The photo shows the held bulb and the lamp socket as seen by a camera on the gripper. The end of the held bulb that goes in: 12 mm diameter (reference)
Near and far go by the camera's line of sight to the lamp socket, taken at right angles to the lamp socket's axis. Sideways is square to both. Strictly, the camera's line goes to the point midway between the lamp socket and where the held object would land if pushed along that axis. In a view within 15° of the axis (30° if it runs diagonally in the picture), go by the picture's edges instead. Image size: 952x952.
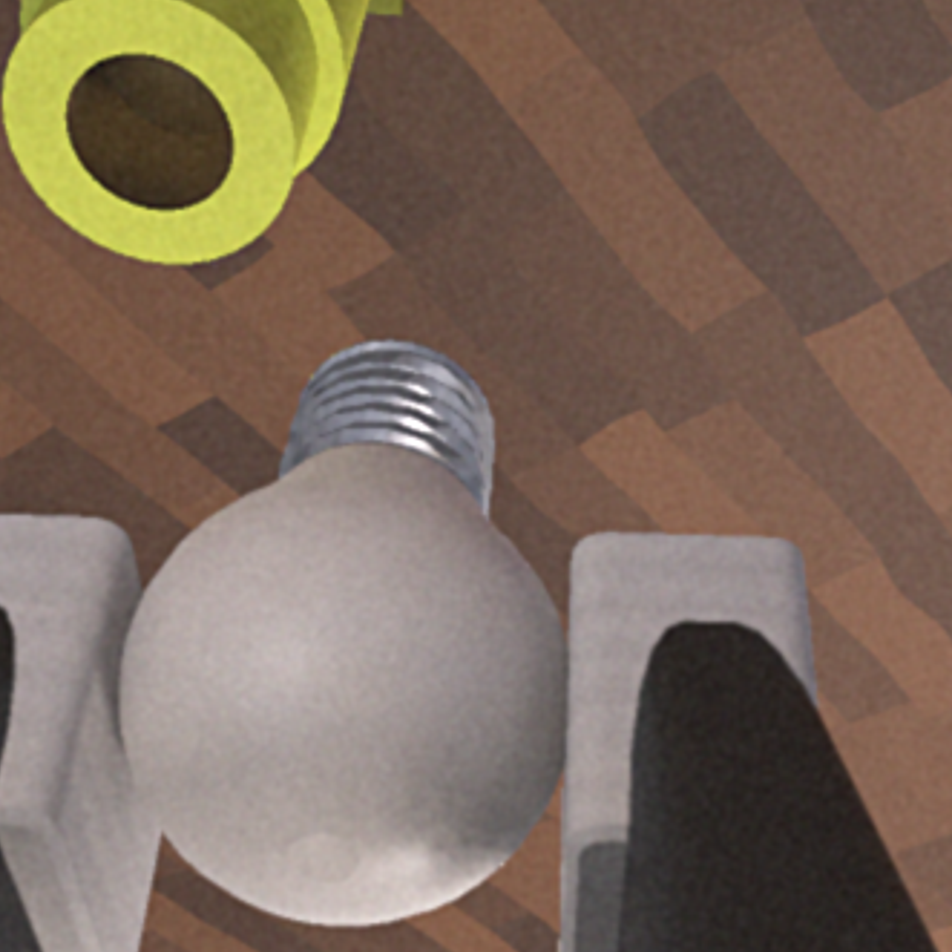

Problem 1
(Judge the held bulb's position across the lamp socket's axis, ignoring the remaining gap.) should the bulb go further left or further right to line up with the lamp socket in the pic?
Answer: further left

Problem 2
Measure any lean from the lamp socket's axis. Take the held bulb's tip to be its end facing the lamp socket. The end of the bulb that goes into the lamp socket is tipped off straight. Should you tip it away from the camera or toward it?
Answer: toward

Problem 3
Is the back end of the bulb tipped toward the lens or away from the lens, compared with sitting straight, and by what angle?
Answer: Toward the lens, 5°

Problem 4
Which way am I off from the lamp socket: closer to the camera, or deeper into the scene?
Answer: Closer to the camera.

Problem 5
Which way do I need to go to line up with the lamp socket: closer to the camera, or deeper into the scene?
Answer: Deeper into the scene.

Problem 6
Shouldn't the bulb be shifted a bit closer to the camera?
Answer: No
